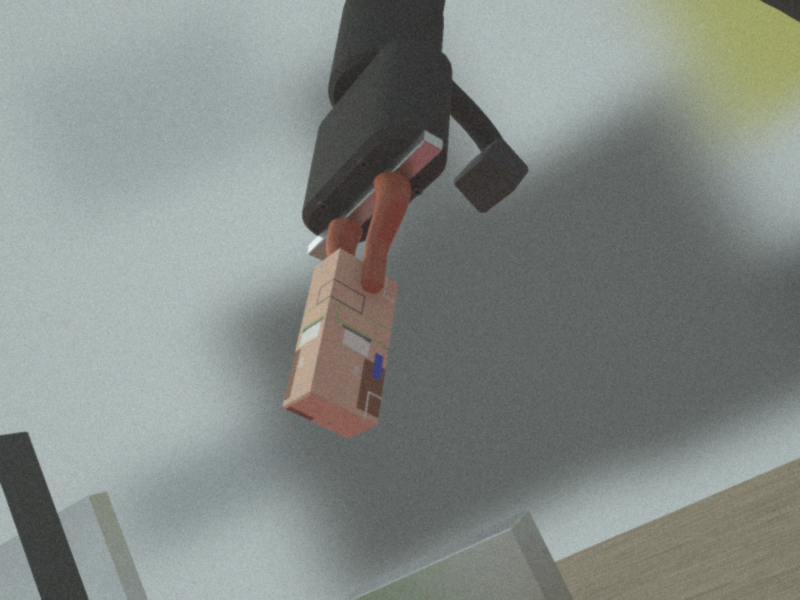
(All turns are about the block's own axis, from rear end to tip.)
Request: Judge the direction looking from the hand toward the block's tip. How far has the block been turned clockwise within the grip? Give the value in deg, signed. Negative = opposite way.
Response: -6.0
